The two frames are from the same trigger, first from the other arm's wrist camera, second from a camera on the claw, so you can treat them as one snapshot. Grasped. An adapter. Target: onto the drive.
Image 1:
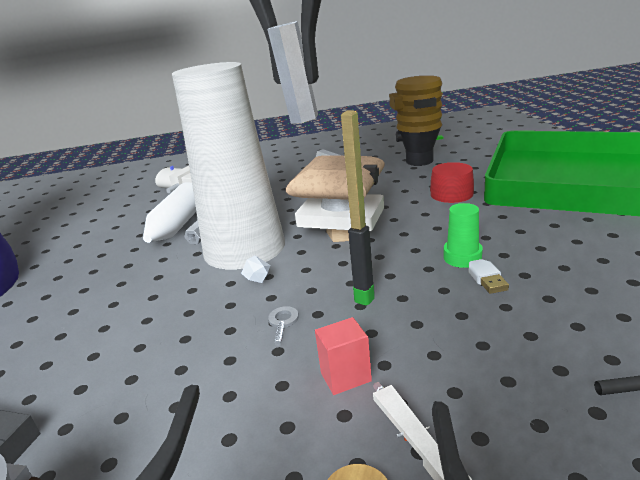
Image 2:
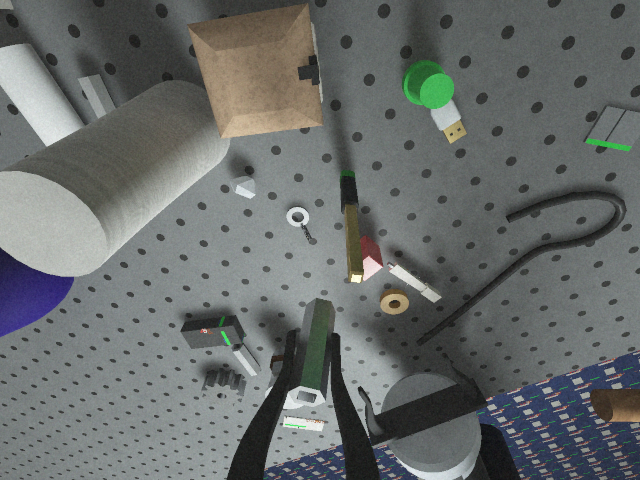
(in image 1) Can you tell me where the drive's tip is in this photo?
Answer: [349, 111]
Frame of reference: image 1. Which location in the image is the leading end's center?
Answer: [304, 119]
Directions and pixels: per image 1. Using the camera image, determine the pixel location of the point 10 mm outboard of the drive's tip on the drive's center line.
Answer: [347, 91]
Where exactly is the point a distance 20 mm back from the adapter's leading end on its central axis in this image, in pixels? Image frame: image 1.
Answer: [294, 77]
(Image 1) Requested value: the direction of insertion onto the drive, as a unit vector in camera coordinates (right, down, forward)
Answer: [0.11, 0.88, 0.47]
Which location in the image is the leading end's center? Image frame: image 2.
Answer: [321, 307]
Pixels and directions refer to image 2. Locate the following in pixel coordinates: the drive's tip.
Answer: [356, 278]
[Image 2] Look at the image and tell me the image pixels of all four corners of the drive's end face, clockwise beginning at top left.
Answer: [351, 273], [363, 274], [361, 283], [349, 282]
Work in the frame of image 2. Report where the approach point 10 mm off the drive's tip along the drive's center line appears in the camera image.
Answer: [357, 294]
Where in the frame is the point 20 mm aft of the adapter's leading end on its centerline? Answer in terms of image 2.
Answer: [315, 343]
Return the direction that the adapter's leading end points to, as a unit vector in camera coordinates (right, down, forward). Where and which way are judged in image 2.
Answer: [0.13, -0.56, 0.81]
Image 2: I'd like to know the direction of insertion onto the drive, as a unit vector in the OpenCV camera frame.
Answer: [0.04, -0.53, 0.85]
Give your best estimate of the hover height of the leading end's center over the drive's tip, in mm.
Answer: 1
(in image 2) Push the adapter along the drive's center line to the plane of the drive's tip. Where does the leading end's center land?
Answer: [321, 306]
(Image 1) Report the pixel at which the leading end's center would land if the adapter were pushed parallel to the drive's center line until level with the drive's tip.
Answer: [304, 120]
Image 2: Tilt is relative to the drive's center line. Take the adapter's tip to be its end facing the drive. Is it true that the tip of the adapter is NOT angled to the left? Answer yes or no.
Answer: yes
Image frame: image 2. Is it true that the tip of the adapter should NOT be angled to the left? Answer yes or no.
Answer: no
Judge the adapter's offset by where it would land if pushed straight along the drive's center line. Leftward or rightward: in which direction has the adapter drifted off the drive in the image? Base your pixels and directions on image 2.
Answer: Leftward
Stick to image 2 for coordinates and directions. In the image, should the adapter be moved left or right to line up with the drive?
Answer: Right
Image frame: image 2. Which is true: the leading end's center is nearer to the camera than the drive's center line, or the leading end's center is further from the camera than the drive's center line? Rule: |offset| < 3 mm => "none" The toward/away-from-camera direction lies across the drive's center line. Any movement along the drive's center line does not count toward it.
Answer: further
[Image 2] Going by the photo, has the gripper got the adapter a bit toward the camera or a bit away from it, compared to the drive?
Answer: A bit away from the camera, 17 mm.
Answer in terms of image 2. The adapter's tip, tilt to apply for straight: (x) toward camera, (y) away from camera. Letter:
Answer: y
